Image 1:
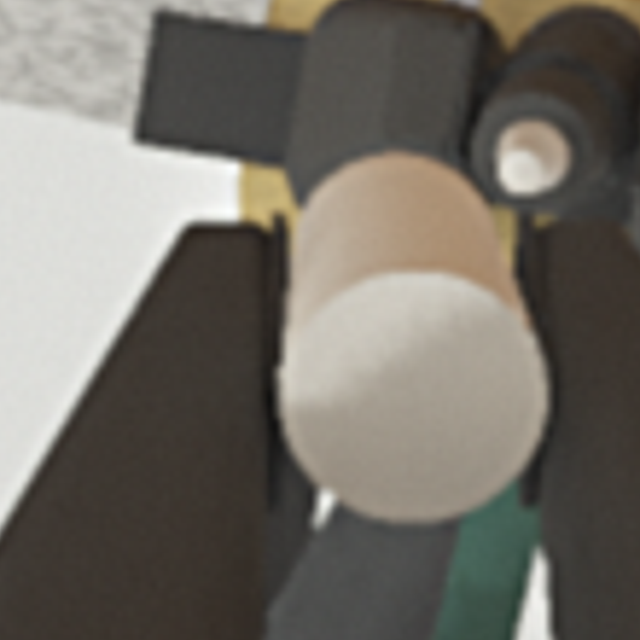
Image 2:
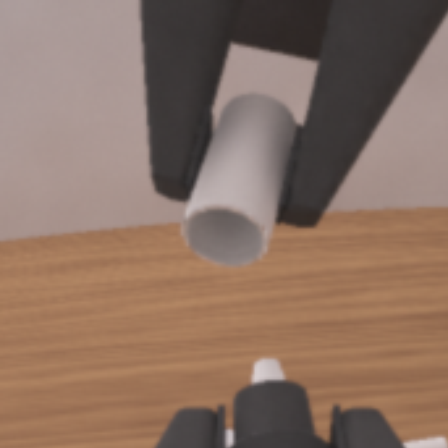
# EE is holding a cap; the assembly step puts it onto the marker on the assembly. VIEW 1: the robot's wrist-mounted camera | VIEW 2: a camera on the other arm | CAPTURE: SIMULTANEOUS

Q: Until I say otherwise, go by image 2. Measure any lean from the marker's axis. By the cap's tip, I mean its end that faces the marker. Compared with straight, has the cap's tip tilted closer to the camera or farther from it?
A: Closer to the camera.
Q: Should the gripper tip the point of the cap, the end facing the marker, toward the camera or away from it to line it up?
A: Away from it
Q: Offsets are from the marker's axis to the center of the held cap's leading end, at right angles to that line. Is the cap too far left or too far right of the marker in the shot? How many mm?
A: Left, 4.9 mm
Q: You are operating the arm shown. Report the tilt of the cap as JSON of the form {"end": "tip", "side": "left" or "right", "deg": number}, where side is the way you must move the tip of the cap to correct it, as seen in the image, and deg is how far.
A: {"end": "tip", "side": "right", "deg": 15}
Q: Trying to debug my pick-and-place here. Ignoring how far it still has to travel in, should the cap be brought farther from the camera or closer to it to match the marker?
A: Farther
